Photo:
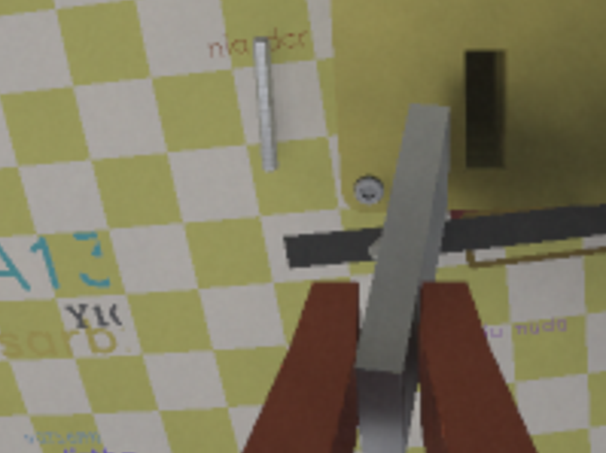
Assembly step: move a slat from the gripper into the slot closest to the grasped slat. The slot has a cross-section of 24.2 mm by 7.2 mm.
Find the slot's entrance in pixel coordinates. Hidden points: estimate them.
(485, 111)
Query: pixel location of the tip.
(429, 153)
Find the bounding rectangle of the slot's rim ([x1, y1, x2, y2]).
[465, 50, 504, 168]
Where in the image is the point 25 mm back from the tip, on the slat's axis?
(410, 258)
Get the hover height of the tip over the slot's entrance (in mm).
12.7
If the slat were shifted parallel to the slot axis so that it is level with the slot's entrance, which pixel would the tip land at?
(427, 124)
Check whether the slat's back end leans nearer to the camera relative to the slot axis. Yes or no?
no
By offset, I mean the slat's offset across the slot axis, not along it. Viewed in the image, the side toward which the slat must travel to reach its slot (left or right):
Right
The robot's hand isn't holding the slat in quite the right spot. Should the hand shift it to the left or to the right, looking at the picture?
It should shift it to the right.
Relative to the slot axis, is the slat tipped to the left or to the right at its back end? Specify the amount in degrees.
11.1 degrees left
